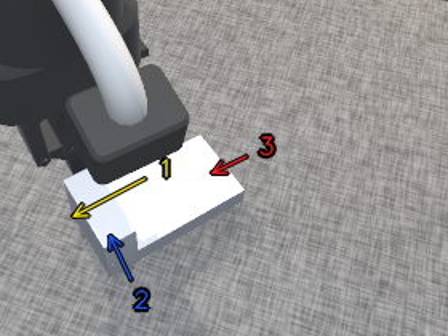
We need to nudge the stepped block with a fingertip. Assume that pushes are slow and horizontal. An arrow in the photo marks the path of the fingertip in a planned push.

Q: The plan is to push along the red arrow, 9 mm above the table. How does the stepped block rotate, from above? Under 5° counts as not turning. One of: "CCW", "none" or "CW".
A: none
